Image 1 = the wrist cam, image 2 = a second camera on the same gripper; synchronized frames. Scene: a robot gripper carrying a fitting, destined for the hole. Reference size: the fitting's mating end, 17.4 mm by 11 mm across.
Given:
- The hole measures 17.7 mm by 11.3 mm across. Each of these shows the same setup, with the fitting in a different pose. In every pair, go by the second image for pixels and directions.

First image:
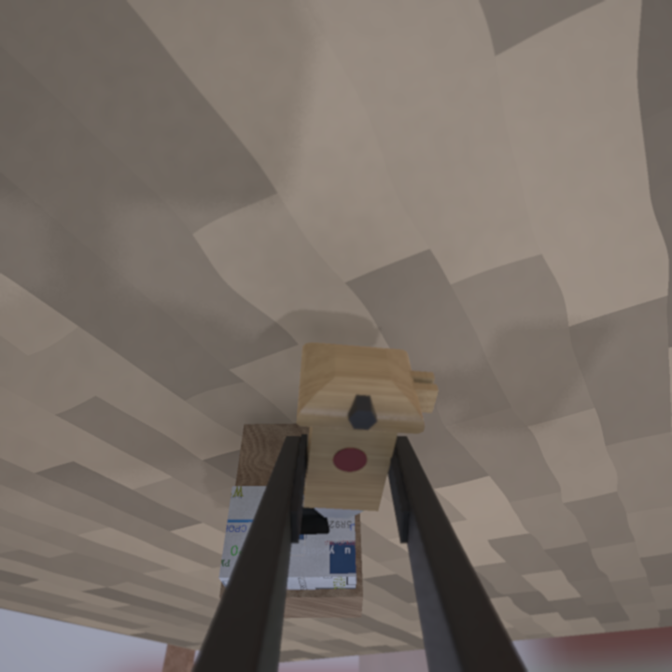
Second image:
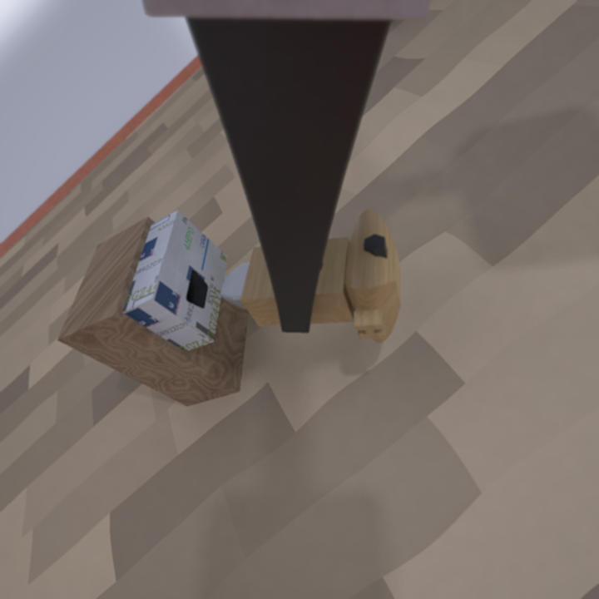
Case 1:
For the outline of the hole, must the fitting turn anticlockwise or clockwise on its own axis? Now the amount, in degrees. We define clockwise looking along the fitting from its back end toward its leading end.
0.0°
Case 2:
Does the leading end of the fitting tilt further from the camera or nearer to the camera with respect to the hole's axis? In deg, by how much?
Nearer, 4.4°
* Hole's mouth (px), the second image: (197, 290)
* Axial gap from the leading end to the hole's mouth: 22 mm

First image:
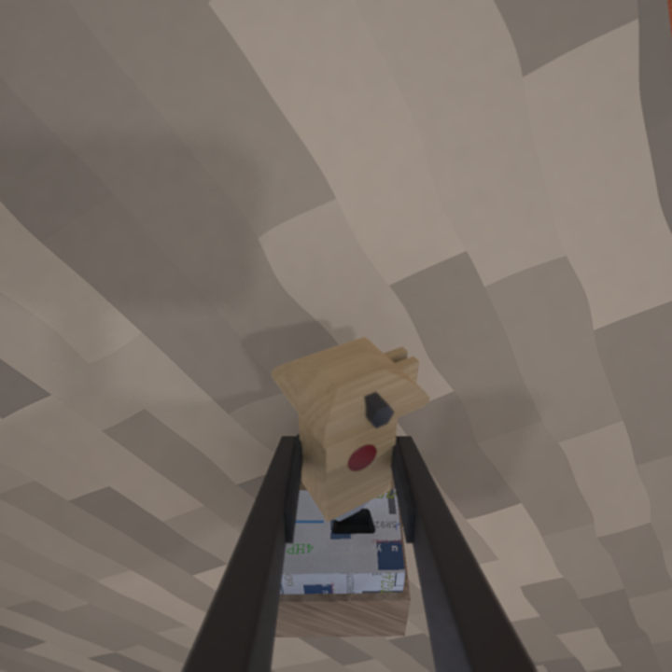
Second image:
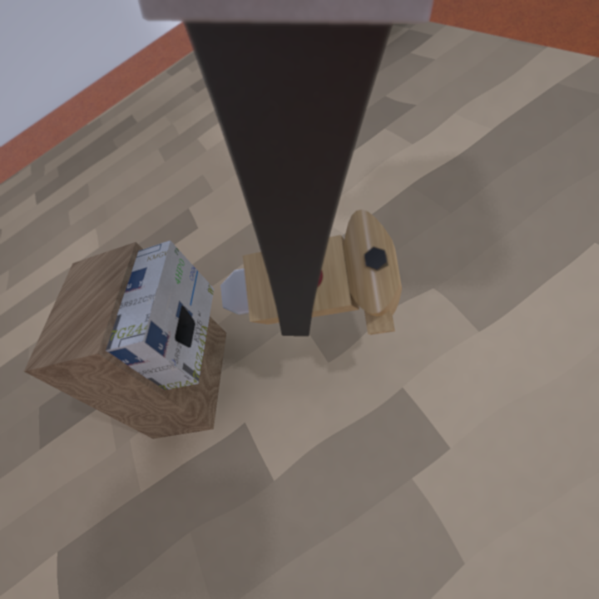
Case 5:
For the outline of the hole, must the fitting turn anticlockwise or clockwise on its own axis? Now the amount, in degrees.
Clockwise, 29.8°
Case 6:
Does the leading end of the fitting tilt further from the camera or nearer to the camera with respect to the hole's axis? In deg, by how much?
Nearer, 2.1°
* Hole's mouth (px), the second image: (185, 328)
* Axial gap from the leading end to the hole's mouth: 24 mm
